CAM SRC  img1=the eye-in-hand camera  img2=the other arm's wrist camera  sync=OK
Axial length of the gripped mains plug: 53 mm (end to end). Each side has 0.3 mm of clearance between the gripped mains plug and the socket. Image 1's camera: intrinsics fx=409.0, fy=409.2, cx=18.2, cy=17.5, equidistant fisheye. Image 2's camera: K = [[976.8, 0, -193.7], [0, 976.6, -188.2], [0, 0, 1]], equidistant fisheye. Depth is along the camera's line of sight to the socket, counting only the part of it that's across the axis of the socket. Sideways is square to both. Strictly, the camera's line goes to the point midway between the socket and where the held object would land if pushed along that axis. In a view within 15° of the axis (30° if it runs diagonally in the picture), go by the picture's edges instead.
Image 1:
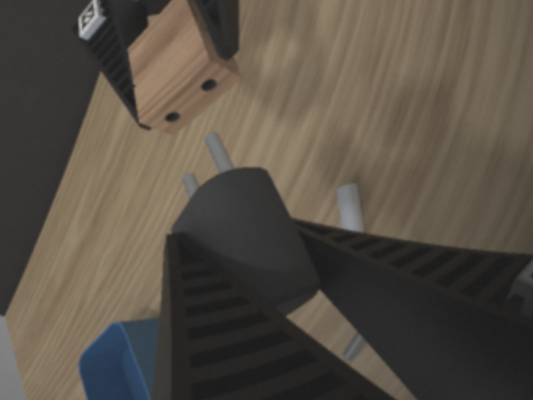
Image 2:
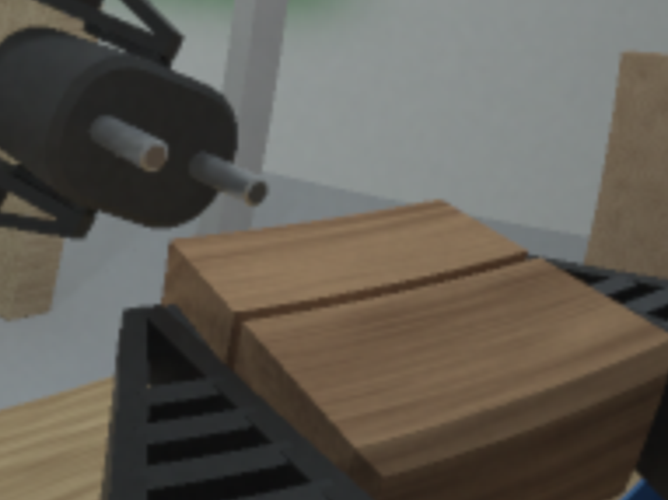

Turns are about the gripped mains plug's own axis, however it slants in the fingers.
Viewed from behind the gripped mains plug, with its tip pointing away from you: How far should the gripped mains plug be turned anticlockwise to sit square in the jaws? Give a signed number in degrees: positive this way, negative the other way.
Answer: 2
